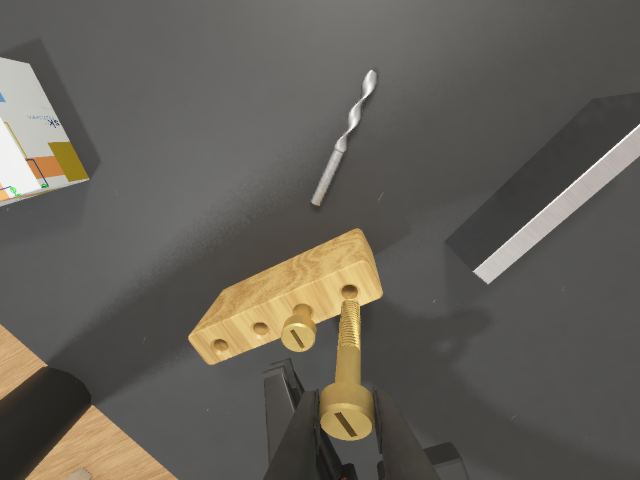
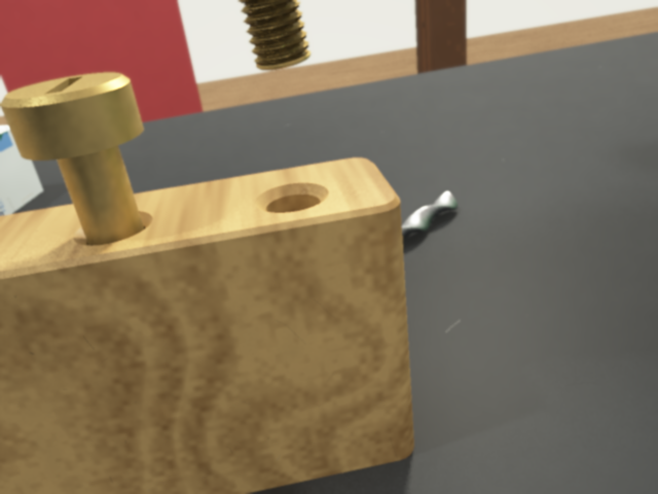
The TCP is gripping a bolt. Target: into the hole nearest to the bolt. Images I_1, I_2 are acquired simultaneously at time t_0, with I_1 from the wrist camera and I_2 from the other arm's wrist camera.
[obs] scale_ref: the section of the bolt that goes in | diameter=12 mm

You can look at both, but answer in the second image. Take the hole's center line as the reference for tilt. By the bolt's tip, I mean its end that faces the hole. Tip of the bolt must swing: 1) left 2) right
1

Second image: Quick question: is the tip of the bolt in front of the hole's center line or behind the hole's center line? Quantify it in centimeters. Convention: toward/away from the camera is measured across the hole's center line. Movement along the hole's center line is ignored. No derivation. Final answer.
behind, 0.7 cm

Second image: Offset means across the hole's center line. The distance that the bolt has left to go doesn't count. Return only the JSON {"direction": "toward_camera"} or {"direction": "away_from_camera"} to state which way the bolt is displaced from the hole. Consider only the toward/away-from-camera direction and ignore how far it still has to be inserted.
{"direction": "away_from_camera"}

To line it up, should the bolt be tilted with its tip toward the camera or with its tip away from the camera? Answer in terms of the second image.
Tilt it 4° with its tip toward the camera.

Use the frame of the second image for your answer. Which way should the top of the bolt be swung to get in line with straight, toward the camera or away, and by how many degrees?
Away from the camera, 4°

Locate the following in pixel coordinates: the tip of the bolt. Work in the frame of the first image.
[350, 305]

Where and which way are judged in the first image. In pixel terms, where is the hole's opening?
[349, 293]

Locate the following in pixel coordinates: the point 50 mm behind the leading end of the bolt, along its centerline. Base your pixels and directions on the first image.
[347, 374]

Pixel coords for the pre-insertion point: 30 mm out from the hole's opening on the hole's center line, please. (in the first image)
[351, 318]

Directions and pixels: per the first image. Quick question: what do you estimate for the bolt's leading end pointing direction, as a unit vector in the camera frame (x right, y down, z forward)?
[0.12, -0.44, 0.89]

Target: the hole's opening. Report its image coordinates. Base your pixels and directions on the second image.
[291, 196]

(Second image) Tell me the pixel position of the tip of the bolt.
[283, 61]

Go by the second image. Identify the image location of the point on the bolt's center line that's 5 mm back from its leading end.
[277, 36]

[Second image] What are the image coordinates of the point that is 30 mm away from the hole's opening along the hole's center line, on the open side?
[268, 52]

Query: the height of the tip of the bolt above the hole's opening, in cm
2.7 cm

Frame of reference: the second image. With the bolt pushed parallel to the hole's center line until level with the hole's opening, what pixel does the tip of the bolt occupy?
[302, 184]

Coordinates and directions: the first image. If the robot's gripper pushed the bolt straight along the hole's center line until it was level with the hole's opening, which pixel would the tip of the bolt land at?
[349, 284]

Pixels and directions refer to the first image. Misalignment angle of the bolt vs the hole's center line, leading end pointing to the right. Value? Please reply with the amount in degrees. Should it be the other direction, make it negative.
3

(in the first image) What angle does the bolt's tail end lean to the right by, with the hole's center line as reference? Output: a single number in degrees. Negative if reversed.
-3

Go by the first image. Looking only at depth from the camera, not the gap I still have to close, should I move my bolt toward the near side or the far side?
Toward the far side.

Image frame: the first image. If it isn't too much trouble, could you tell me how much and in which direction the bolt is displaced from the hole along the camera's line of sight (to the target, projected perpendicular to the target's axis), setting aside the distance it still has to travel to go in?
7 mm toward the camera
